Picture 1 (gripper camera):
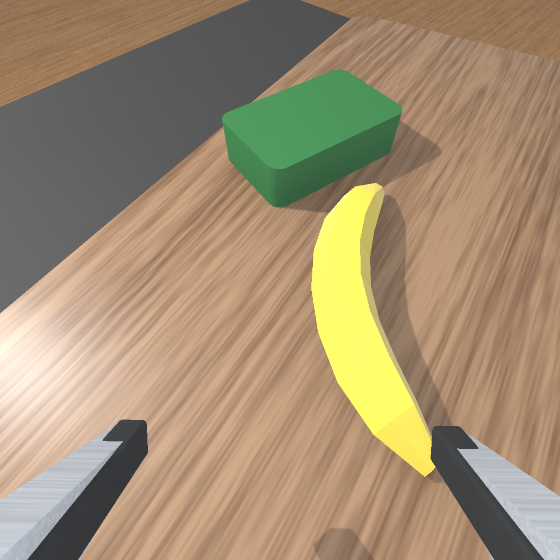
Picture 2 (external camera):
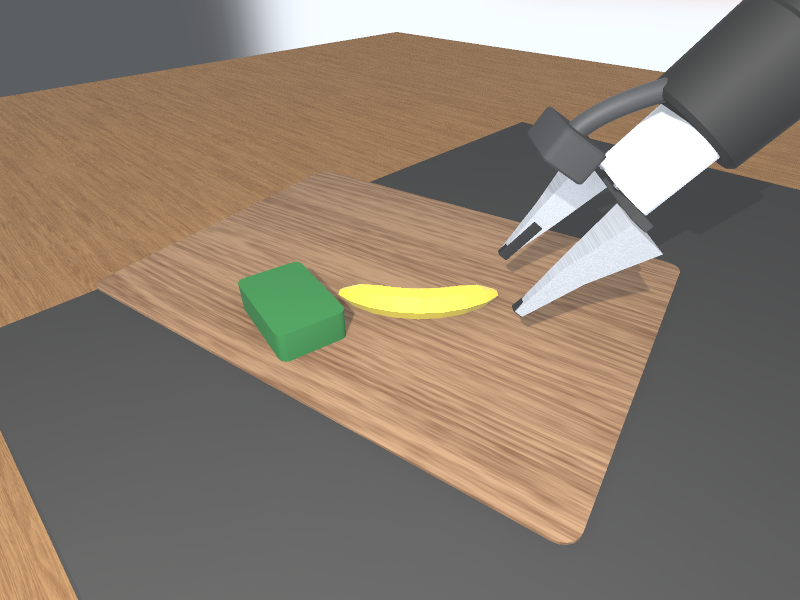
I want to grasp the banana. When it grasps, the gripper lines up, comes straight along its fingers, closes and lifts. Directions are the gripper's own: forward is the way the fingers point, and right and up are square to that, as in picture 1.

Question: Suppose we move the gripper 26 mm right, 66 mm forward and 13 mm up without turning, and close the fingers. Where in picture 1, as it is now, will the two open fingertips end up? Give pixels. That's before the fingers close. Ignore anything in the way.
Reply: (267, 323) and (432, 325)

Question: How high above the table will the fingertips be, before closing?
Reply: 10 mm

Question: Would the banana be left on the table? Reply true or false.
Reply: false

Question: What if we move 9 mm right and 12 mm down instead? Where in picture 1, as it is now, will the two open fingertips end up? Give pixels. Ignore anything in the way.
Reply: (183, 481) and (462, 488)

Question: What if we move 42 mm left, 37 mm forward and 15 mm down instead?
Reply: (74, 416) and (267, 420)

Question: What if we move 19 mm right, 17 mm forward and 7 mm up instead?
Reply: (232, 383) and (474, 387)

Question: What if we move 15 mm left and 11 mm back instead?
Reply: (64, 462) and (382, 469)

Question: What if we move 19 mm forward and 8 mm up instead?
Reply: (172, 377) and (406, 380)
